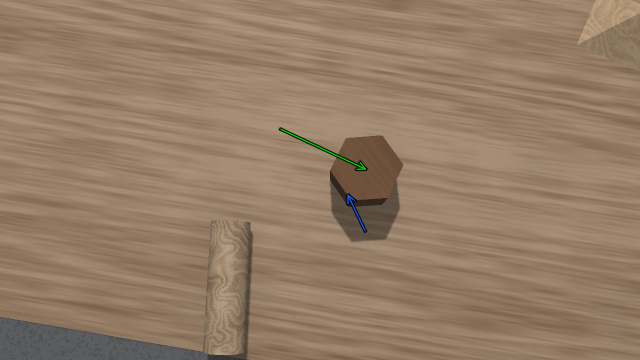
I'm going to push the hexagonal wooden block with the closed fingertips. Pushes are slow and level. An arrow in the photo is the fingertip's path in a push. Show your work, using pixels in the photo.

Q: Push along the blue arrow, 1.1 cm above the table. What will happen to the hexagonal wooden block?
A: Center of mass: (364, 172)
Path: (365, 231) to (348, 195)
Looking along the push, its line passes 1.8 cm left of the center of mass.
Pushing on the left turns it clockwise.
Answer: It slides, and turns clockwise by about 15° (seen from above).
